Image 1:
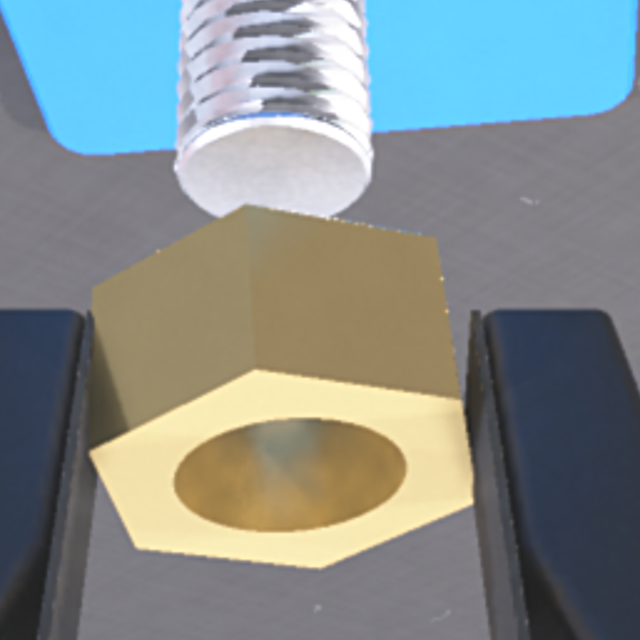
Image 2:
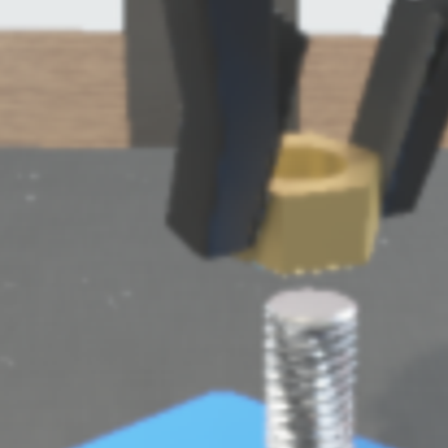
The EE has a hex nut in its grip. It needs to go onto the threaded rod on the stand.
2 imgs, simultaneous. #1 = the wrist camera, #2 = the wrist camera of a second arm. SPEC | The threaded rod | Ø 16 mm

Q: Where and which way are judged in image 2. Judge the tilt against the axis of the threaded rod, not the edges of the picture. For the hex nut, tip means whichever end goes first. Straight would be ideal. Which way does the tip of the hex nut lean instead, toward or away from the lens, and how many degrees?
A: Away from the lens, 5°
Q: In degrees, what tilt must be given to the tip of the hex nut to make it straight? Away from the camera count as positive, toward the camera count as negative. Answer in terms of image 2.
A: -5°
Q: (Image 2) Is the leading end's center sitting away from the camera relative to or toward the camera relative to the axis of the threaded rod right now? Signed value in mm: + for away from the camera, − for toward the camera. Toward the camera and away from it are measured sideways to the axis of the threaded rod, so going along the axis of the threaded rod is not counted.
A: +2
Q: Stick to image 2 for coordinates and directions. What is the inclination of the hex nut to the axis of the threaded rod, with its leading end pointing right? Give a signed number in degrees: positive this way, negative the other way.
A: 0
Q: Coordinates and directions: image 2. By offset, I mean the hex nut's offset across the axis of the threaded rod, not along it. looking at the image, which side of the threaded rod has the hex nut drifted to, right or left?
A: left
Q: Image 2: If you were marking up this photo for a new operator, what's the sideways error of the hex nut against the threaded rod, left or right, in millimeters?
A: Left, 2 mm
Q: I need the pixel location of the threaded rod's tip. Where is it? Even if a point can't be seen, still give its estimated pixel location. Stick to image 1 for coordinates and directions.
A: [274, 178]
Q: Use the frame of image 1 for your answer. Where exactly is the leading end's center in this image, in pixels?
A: [278, 314]
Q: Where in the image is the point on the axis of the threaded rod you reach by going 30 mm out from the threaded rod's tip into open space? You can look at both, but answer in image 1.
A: [278, 552]
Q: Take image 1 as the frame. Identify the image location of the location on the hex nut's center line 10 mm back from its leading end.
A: [287, 432]
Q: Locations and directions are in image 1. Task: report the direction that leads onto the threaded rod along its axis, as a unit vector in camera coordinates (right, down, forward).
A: [-0.01, -0.77, 0.64]
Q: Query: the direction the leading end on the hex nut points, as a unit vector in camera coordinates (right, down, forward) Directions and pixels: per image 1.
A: [-0.07, -0.72, 0.69]
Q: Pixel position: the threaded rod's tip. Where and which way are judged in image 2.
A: [310, 304]
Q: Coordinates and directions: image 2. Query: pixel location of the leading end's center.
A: [297, 241]
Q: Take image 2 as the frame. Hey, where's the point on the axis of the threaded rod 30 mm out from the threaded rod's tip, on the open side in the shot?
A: [312, 125]
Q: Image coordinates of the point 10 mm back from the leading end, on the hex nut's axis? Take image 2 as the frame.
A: [297, 184]
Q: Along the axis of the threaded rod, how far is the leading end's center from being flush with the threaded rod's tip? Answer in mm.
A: 10 mm
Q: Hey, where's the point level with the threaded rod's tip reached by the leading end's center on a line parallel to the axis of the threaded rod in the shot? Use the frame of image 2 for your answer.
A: [297, 299]
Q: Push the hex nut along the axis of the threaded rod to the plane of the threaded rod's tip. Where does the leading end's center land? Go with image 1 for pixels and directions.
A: [277, 201]
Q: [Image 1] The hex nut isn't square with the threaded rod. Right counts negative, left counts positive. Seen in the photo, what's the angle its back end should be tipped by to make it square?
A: 3°
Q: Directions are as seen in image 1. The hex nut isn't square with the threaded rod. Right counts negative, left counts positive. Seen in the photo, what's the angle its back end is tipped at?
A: -3°
